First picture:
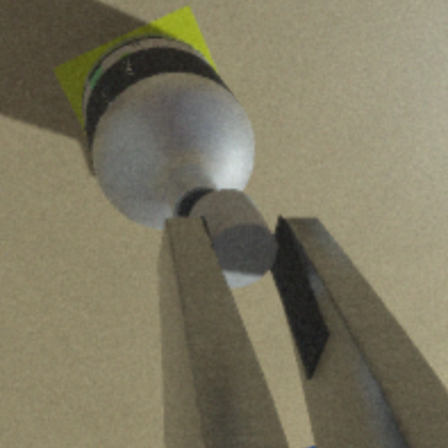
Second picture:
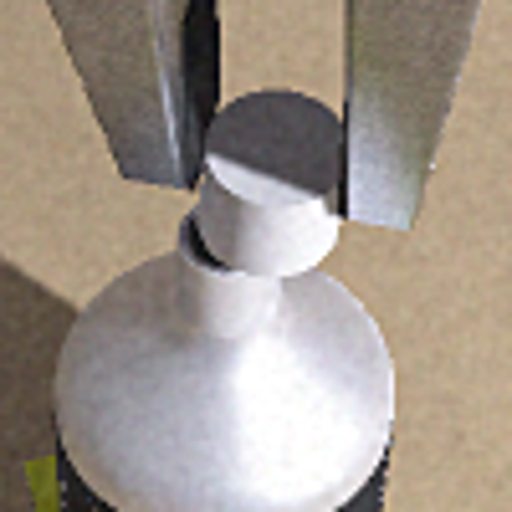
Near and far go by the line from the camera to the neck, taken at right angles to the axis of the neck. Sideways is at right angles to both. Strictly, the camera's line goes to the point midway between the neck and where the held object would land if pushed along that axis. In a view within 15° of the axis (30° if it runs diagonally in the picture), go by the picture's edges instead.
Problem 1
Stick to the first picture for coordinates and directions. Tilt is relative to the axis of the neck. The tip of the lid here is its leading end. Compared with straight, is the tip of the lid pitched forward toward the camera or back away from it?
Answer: The tip is pitched forward toward the camera.
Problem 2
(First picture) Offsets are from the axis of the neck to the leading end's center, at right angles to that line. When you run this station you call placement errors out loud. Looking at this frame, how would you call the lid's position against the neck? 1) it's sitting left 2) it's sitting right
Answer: 2
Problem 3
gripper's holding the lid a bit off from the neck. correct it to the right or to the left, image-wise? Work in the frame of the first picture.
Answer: to the left
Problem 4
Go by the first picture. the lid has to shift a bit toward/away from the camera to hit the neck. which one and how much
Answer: toward, 2.1 mm
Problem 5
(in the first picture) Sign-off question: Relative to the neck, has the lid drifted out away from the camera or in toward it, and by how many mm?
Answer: Out away from the camera, 2.1 mm
